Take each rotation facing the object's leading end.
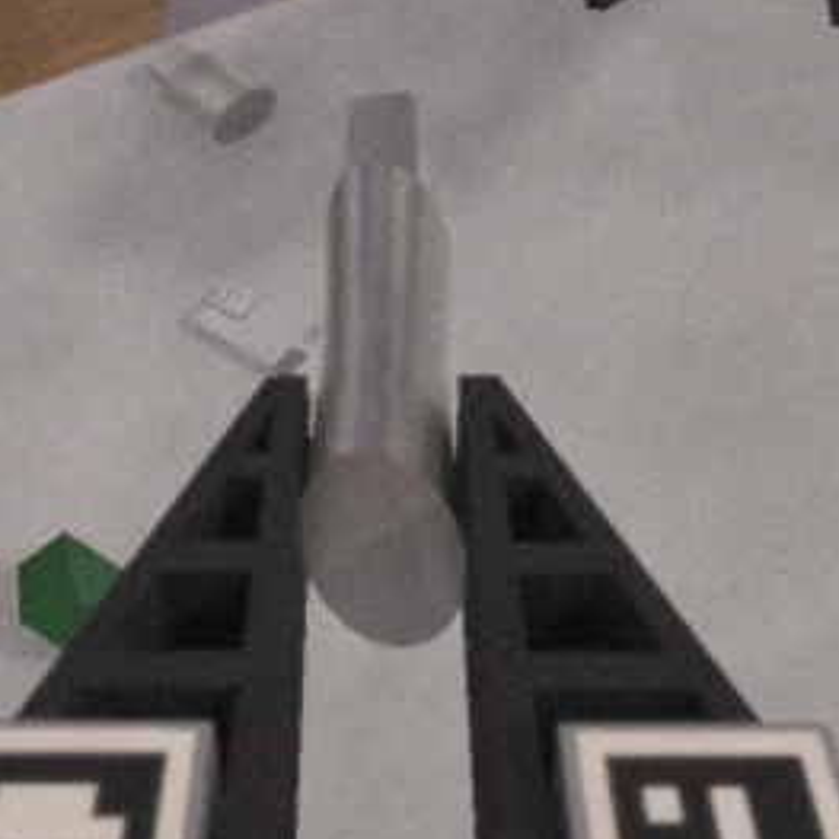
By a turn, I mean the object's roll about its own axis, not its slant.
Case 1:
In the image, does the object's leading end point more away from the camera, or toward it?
Away

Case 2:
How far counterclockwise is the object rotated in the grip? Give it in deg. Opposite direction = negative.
-10
